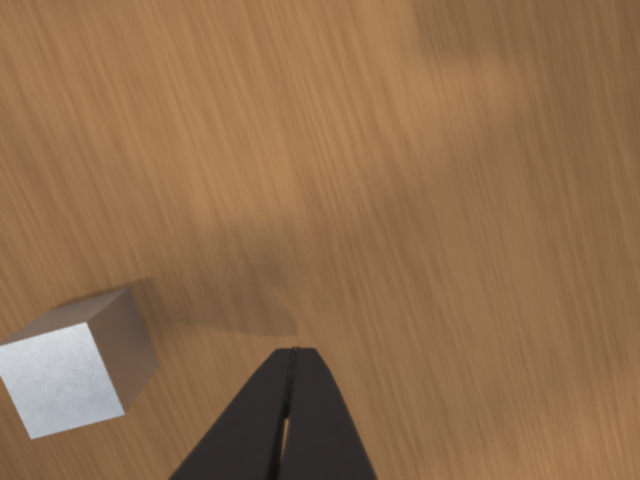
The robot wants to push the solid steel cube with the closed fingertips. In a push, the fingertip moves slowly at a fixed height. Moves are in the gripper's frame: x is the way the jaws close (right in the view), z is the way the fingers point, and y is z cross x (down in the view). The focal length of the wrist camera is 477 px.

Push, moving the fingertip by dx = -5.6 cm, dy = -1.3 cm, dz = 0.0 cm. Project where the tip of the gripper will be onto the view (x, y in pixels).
[101, 316]

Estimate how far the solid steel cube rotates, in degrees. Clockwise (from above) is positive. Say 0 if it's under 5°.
-37
